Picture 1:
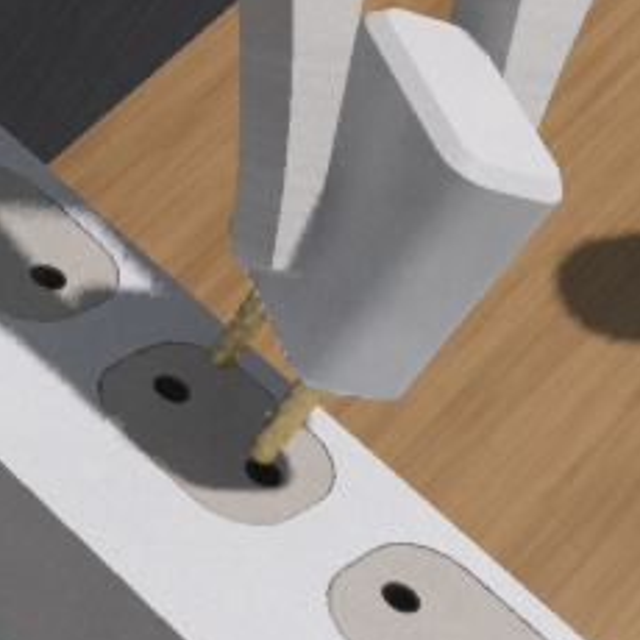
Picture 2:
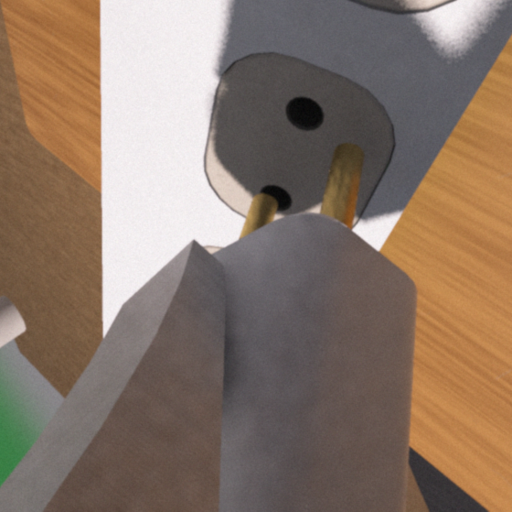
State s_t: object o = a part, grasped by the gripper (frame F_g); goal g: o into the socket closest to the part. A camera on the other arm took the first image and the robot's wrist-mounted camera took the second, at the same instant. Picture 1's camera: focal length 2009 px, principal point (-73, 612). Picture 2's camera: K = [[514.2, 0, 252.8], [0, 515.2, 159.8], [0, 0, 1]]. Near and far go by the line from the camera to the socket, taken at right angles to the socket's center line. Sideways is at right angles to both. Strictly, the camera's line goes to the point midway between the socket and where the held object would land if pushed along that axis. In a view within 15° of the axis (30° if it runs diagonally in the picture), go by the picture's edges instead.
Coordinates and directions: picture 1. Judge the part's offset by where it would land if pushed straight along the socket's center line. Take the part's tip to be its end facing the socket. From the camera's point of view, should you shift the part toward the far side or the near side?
The near side
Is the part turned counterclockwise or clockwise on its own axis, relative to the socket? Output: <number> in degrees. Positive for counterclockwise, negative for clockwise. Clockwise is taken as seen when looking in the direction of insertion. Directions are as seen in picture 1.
-29.4
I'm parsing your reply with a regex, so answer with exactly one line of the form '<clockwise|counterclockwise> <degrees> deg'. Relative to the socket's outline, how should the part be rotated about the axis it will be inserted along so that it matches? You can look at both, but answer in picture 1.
counterclockwise 29.4 deg
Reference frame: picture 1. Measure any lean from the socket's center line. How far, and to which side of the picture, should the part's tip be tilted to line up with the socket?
7.2° to the right
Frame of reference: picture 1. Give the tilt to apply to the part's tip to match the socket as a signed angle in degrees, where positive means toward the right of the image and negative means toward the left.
+7.2°
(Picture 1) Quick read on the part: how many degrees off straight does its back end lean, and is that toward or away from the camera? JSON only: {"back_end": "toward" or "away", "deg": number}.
{"back_end": "away", "deg": 5.0}
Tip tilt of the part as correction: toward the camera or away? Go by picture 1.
As correction, the tip should be tilted 5.0° away from the camera.
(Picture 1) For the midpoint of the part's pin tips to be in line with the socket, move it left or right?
left
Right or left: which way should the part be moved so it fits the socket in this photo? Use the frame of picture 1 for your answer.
left
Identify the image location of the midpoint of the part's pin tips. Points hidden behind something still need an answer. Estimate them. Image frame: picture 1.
(238, 407)
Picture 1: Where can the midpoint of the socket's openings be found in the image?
(217, 430)
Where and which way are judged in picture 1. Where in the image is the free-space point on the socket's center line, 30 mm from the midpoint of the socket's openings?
(299, 273)
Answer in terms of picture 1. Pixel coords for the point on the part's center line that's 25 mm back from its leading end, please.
(331, 281)
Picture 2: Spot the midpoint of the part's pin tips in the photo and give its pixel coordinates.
(304, 178)
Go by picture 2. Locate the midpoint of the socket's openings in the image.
(289, 159)
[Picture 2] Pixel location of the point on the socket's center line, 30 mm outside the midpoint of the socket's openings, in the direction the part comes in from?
(209, 308)
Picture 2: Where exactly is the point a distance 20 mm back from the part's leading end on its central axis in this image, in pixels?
(274, 288)
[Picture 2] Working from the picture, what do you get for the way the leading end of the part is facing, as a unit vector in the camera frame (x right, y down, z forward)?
[0.26, -0.69, 0.67]
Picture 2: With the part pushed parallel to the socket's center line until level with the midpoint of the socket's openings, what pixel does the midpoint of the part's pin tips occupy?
(309, 166)
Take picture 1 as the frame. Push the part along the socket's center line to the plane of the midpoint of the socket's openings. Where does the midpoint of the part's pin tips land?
(230, 421)
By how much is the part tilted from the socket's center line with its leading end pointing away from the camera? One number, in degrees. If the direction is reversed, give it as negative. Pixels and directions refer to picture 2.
-4.0
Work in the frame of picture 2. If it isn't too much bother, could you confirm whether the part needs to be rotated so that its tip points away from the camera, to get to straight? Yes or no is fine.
Yes
